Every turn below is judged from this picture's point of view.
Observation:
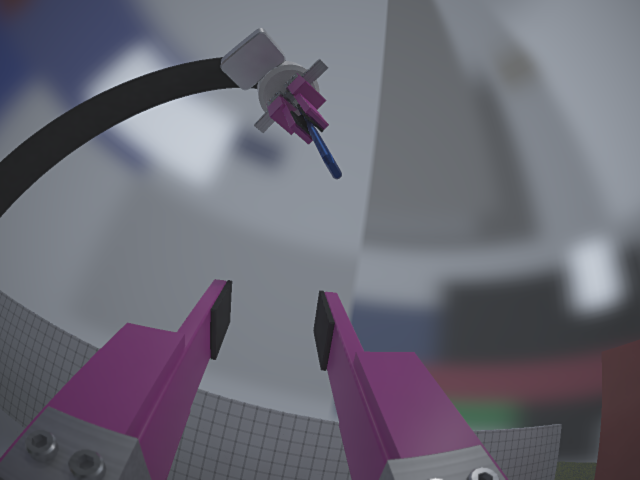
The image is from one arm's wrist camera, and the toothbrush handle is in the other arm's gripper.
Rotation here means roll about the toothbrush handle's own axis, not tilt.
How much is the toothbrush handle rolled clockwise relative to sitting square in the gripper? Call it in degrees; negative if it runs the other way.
16
